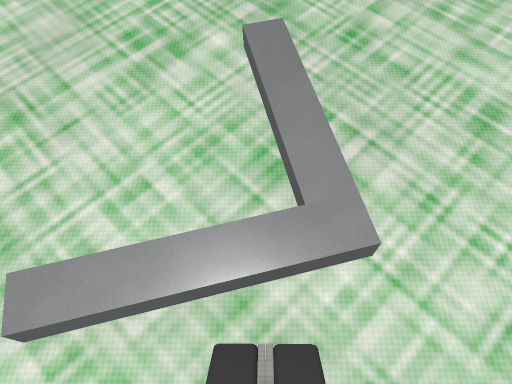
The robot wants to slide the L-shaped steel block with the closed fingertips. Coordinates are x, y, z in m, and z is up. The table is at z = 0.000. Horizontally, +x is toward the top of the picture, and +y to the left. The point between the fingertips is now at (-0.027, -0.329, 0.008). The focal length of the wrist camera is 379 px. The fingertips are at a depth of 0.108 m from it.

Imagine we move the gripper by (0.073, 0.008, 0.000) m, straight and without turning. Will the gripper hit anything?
Yes

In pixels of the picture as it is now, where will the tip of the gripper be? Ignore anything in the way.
(241, 156)

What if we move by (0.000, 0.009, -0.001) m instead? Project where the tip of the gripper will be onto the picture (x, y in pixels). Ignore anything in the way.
(235, 368)

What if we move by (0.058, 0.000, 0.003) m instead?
(263, 186)
